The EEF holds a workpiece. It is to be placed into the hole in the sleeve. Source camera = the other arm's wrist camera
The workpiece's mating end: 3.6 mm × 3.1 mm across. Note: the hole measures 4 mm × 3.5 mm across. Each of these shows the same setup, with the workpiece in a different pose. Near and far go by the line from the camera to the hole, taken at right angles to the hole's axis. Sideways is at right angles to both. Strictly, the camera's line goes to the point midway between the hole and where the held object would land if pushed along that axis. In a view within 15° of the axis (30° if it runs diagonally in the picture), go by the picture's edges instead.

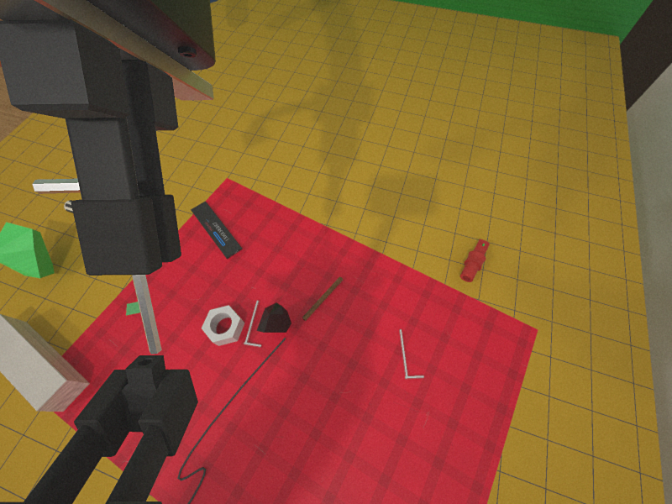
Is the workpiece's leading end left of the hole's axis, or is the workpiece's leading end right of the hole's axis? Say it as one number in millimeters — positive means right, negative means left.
3.3
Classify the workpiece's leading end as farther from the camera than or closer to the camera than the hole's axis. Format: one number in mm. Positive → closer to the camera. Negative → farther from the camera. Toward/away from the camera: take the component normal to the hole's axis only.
2.3
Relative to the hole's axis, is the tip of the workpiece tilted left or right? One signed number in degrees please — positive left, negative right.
-3
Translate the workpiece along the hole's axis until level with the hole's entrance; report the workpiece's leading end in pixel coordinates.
(157, 361)
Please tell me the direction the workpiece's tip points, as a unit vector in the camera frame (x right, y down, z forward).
[0.00, 0.94, 0.33]
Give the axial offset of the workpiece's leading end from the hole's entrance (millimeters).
3.8 mm

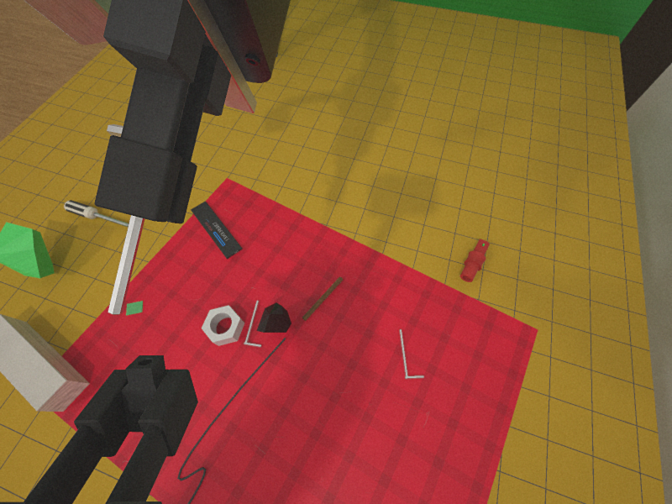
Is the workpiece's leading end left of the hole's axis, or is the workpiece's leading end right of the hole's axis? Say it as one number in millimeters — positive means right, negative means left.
-5.4
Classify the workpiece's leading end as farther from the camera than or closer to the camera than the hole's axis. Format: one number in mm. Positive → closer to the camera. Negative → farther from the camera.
1.4
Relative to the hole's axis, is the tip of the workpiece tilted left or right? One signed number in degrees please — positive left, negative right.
19
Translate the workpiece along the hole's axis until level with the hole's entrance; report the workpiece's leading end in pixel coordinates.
(125, 369)
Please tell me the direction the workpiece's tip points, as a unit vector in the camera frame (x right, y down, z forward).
[-0.25, 0.97, 0.04]
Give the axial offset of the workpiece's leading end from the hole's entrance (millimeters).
19.2 mm

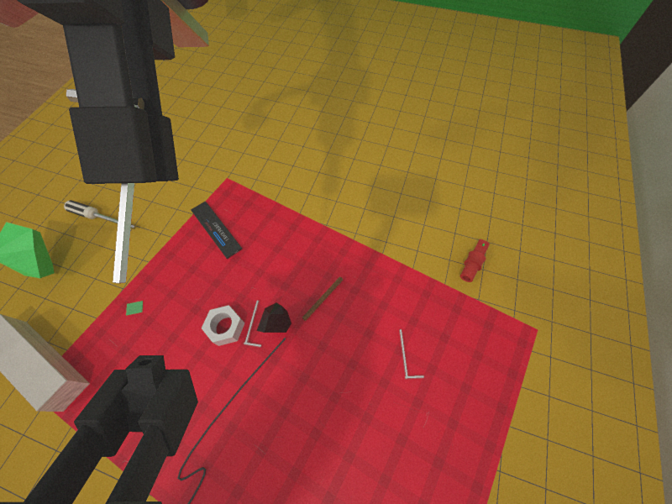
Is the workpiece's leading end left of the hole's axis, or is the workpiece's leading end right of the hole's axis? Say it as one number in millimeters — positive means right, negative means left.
-3.0
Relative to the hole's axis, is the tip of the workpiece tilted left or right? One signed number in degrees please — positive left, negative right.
12
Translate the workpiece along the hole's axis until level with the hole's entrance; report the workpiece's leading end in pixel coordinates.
(134, 363)
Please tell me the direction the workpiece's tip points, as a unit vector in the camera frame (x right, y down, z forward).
[-0.12, 0.99, 0.05]
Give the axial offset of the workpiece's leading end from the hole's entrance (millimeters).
27.7 mm

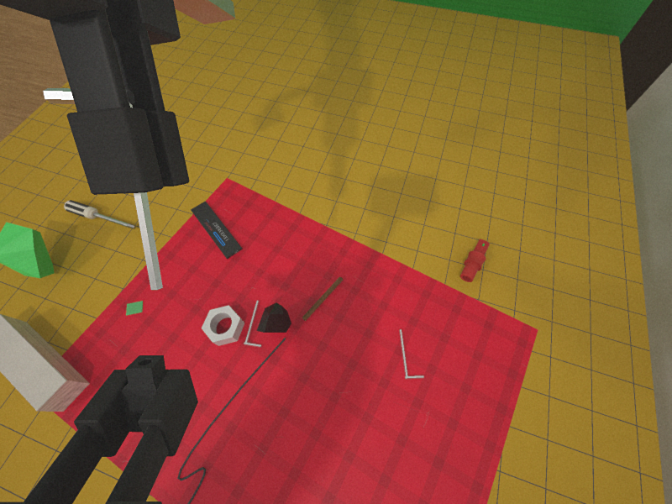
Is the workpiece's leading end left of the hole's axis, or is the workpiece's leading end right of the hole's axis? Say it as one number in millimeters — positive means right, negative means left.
6.3
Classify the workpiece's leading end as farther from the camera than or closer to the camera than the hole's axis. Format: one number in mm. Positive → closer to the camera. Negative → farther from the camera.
4.0
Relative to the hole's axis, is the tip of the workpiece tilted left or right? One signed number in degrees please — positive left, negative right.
-1
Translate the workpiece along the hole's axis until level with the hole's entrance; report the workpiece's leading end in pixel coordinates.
(167, 361)
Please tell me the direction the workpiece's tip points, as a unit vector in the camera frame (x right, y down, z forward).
[-0.02, 0.95, 0.31]
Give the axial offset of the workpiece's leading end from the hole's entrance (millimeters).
25.4 mm

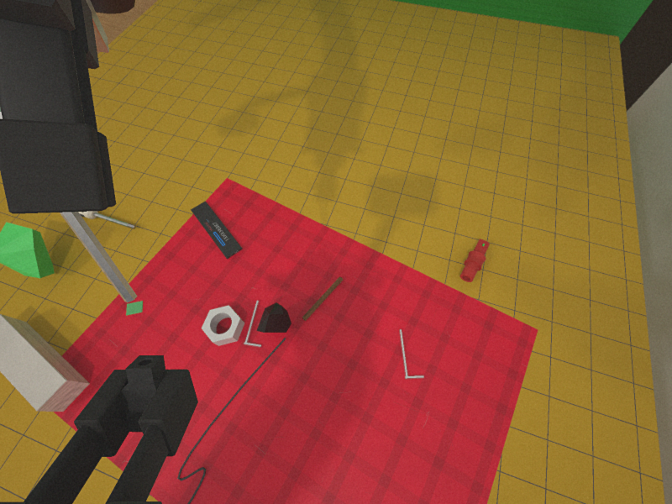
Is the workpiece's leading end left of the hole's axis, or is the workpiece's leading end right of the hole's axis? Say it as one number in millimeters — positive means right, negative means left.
-0.8
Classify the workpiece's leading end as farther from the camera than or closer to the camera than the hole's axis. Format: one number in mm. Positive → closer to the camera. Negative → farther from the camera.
0.8
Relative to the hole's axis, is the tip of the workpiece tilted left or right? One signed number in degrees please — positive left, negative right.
-20
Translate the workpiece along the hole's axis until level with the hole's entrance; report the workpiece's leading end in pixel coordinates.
(142, 363)
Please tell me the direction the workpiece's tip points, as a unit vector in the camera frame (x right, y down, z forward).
[0.22, 0.83, 0.51]
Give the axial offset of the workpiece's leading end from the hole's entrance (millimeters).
22.3 mm

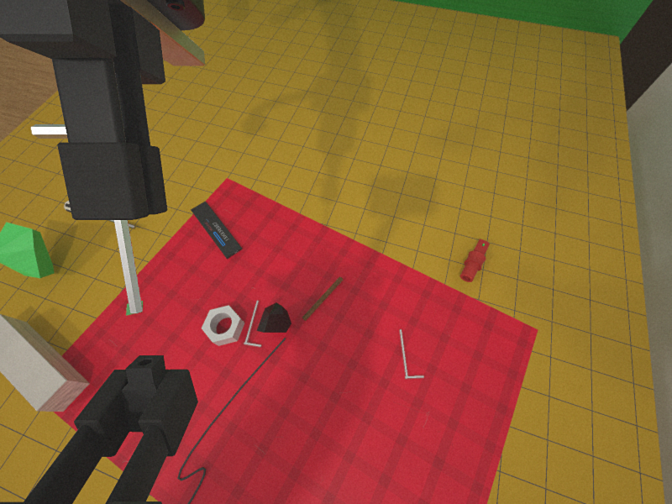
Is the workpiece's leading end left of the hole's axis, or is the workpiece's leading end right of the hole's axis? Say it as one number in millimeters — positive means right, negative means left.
0.0
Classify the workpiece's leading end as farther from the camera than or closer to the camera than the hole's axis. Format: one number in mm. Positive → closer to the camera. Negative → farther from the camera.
0.0
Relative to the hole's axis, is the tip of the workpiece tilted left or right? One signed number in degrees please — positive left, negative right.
0
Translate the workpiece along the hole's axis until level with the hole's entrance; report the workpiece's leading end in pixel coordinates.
(145, 361)
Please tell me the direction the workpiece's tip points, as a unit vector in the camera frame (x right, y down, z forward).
[0.00, 0.97, 0.25]
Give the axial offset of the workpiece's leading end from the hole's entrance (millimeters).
17.5 mm
